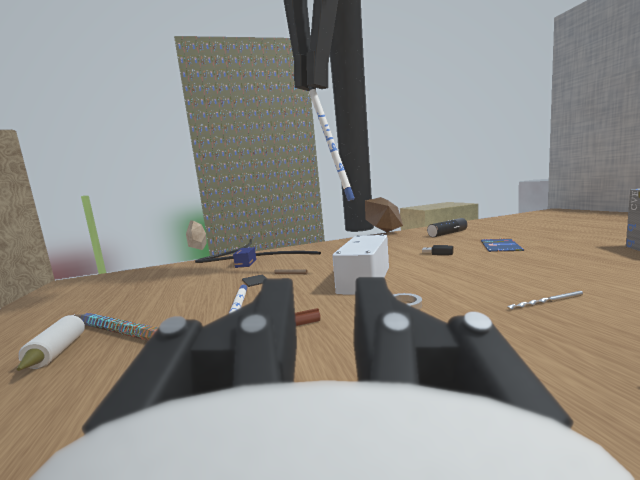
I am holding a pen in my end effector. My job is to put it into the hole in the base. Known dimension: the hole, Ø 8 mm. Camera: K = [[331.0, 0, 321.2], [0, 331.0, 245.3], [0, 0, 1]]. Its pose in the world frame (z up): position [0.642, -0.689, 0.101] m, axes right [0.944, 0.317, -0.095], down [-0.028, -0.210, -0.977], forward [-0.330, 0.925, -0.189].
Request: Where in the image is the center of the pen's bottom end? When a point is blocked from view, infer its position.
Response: (351, 200)
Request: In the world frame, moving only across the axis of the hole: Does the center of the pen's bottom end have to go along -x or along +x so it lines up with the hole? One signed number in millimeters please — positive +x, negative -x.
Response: 3.6
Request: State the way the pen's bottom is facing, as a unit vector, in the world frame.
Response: [0.29, -0.09, -0.95]
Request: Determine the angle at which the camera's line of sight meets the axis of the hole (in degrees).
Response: 79°
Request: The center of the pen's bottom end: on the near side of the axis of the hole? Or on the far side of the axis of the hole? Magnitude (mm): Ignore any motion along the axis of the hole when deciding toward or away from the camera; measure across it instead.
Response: Hard to tell from this view: probably between 2.0 mm to the near side and 22.0 mm to the far side. I'd look again from closer, or from another side.
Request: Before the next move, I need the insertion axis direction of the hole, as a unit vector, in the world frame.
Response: [0.00, 0.00, -1.00]
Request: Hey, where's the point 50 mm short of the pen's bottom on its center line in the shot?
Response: (335, 154)
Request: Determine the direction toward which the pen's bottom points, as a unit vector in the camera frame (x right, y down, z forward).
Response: [0.34, 0.94, 0.00]
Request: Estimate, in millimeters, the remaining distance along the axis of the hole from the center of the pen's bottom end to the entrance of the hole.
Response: 42.6 mm
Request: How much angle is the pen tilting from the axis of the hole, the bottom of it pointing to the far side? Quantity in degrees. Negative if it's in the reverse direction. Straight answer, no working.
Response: -9
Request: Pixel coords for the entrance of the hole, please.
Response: (355, 241)
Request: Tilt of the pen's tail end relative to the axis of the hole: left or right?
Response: Left
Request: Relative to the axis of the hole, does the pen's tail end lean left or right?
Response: Left
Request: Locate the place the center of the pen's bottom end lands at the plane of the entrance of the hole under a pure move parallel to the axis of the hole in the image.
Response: (354, 240)
